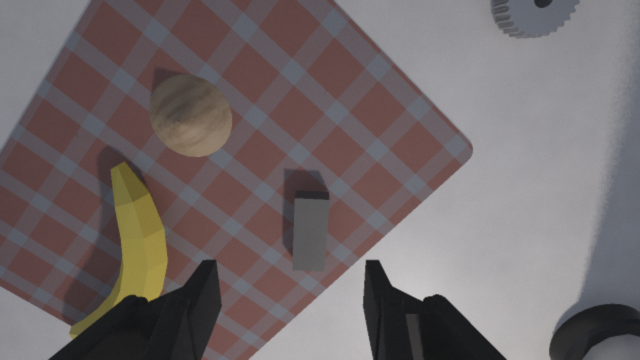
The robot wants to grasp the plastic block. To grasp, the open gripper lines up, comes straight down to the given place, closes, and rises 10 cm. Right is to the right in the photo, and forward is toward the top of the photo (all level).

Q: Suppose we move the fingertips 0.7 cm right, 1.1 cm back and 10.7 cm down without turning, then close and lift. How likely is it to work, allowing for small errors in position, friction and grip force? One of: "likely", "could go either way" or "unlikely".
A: could go either way

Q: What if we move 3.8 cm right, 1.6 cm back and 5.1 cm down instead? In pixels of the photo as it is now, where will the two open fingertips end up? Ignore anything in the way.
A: (313, 249) and (417, 249)
